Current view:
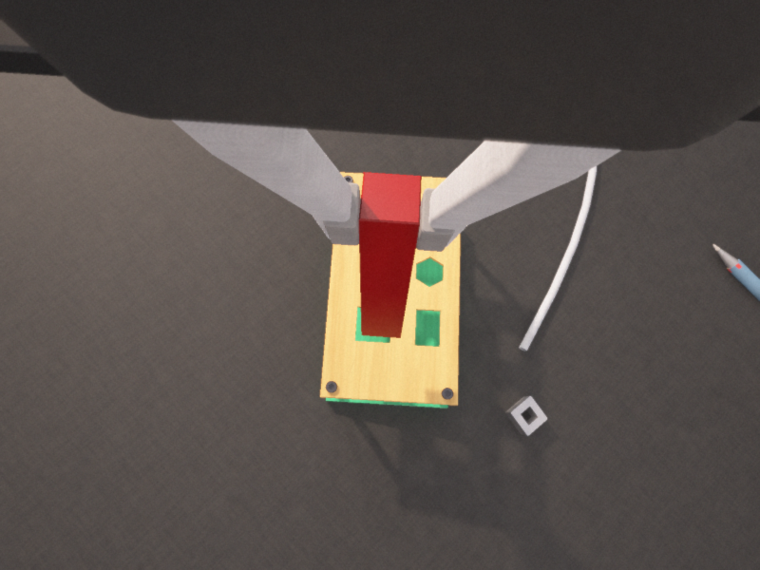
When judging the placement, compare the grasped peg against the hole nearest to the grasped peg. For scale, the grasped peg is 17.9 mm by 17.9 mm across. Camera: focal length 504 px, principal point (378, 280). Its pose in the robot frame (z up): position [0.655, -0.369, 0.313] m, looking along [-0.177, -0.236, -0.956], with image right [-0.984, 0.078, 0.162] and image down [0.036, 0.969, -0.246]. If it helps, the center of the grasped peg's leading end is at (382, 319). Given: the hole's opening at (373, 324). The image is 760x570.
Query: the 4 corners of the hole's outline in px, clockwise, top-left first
(357, 306), (392, 308), (390, 343), (354, 341)
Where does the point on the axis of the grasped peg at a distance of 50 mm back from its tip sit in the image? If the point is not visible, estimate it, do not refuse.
(386, 266)
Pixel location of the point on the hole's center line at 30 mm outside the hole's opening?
(373, 313)
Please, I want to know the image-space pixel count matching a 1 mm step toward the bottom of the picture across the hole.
1.9
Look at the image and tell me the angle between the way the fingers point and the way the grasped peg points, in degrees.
19 deg
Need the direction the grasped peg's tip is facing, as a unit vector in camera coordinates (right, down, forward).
[-0.02, 0.46, 0.89]
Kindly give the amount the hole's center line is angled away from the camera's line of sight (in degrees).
10 deg
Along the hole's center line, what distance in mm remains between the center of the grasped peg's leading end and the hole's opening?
Can't tell exactly when looking along the axis: roughly 28 to 56 mm. A look from the side would help.
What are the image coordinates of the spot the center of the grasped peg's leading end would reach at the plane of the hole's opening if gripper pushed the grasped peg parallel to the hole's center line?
(381, 331)
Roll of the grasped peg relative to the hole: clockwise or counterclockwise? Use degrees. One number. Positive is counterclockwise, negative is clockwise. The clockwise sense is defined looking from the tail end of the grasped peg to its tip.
-1
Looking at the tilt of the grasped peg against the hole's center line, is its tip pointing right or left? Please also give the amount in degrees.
left, 1 deg
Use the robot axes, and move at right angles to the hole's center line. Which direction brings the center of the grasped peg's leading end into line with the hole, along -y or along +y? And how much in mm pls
-y, 4 mm
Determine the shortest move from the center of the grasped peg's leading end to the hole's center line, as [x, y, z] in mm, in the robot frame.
[3.8, -4.1, -0.7]
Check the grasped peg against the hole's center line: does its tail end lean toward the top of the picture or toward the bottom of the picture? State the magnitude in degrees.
up, 12 deg
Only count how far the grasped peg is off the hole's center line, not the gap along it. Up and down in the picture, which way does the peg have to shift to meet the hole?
Up
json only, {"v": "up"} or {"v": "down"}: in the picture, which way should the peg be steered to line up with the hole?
{"v": "up"}
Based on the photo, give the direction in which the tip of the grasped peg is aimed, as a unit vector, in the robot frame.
[-0.12, 0.23, -0.96]
